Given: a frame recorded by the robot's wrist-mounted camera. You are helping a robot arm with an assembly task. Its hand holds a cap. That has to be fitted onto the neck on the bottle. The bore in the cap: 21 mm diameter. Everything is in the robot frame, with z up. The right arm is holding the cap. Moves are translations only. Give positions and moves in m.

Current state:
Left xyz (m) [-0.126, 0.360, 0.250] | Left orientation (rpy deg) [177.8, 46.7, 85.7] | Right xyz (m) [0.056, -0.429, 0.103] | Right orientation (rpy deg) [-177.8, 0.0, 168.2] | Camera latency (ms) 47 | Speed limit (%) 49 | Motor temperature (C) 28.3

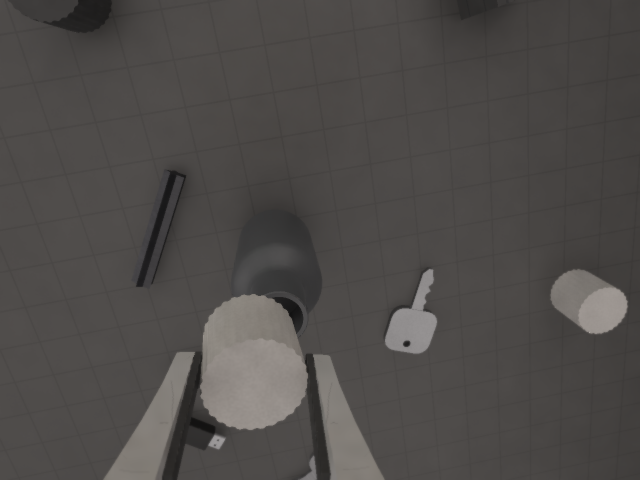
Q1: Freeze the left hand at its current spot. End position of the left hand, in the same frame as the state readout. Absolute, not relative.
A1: [-0.126, 0.360, 0.250]

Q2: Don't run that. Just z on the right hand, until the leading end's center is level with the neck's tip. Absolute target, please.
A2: [0.056, -0.429, 0.086]
